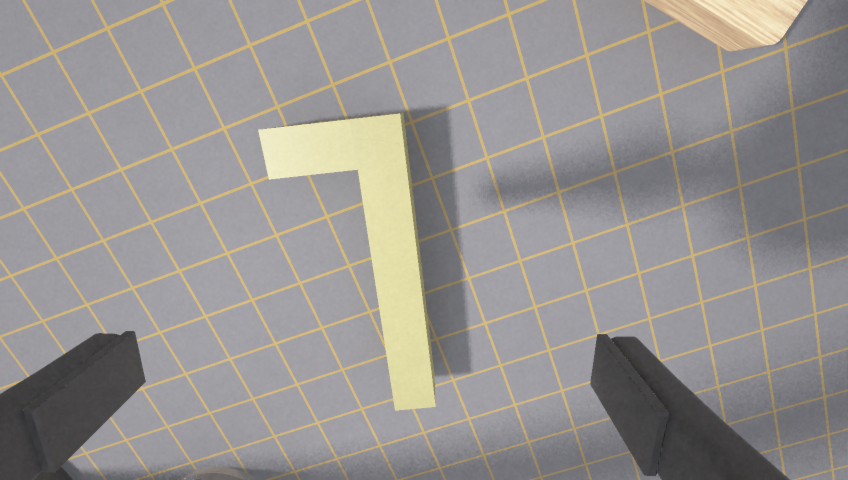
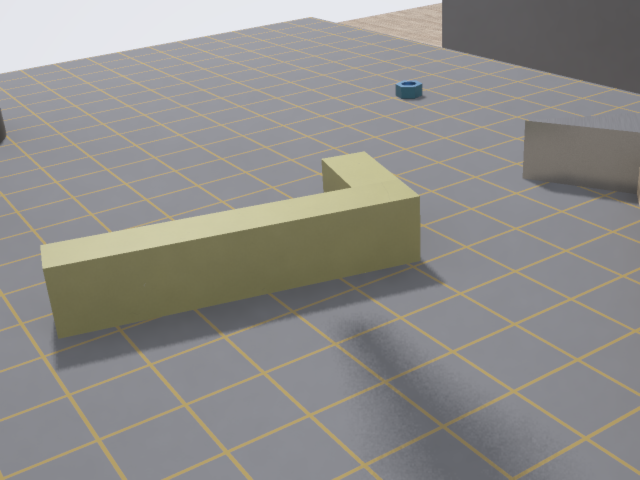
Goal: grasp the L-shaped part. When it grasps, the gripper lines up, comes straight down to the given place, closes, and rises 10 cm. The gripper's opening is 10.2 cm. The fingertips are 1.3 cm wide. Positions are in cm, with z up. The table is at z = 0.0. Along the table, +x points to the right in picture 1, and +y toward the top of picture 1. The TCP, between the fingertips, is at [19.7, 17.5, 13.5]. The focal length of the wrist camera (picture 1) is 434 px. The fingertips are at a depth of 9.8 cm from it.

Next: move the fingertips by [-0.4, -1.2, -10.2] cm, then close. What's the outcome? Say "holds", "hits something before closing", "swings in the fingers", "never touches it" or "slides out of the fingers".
never touches it

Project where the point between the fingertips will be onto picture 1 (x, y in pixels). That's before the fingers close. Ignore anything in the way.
[387, 257]

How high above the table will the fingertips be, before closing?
3.3 cm
